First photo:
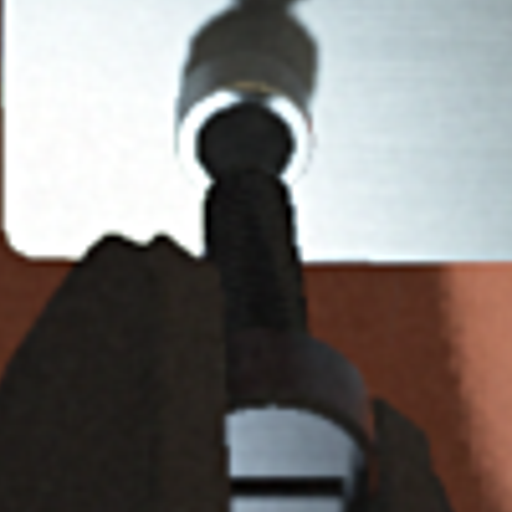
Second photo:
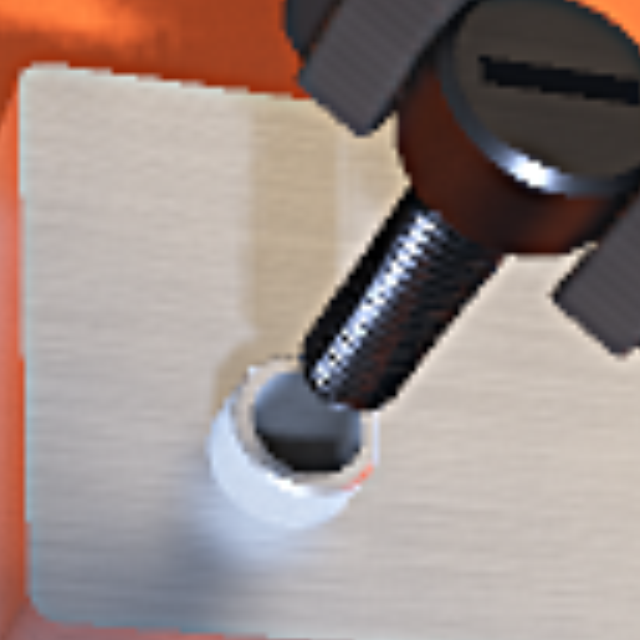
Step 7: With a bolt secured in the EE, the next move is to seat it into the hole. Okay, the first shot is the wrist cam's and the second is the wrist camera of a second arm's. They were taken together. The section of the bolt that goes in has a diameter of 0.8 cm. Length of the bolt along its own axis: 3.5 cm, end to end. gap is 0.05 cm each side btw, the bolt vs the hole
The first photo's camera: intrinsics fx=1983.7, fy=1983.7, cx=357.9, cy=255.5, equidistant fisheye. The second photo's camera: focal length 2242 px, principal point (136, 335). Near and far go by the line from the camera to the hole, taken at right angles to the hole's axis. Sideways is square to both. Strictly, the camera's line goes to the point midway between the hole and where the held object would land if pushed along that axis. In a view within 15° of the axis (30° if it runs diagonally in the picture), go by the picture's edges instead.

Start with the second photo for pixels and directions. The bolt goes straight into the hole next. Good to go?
Yes. It's lined up and straight, so push it straight in.
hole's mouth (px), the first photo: (244, 146)
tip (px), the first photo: (246, 203)
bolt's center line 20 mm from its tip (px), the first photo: (257, 350)
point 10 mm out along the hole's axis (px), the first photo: (248, 210)
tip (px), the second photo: (348, 368)
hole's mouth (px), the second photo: (308, 422)
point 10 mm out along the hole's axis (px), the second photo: (355, 359)
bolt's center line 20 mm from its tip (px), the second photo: (458, 220)
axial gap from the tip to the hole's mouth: 8.8 mm
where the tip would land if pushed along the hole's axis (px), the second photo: (307, 423)
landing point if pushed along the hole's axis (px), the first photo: (243, 147)
